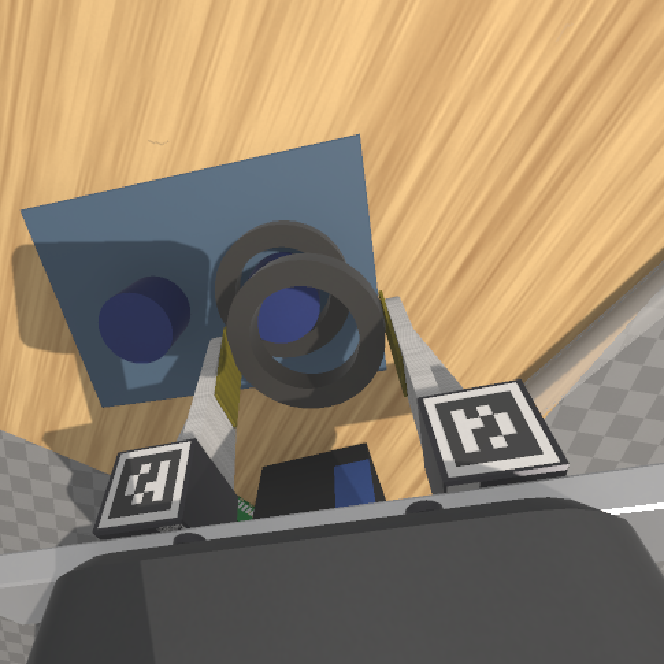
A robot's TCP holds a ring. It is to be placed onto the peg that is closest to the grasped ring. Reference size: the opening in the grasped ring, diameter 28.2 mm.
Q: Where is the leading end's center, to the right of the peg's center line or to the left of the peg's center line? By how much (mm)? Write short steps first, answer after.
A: Leading end at [308, 327], peg at [279, 305]
Gap along the axis ≈ 2.6 mm
Pushed straight on, it lands at [308, 324]
Its miss has a component of 31.9 px to the right
Scale that way ≈ 3.63 px/mm
Offset = 31.9 / 3.63 = 8.8 mm
Answer: 8.8 mm right
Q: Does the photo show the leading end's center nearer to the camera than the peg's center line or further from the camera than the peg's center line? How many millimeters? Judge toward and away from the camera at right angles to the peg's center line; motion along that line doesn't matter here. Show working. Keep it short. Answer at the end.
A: Leading end at [308, 327], peg at [279, 305]
Gap along the axis ≈ 2.6 mm
Pushed straight on, it lands at [308, 324]
Its miss has a component of 12.9 px further from the camera
Scale that way ≈ 3.43 px/mm
Offset = 12.9 / 3.43 = 3.8 mm
Answer: 3.8 mm further
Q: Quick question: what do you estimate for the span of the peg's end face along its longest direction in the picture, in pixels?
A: 81
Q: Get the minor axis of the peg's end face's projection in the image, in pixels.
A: 76
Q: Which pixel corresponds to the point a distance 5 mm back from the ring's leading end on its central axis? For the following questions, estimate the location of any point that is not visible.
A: [305, 334]
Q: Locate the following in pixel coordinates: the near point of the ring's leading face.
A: [322, 254]
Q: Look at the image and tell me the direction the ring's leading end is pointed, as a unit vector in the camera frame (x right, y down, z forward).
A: [0.22, -0.40, 0.89]
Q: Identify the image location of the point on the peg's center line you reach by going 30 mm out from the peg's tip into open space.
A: [266, 351]
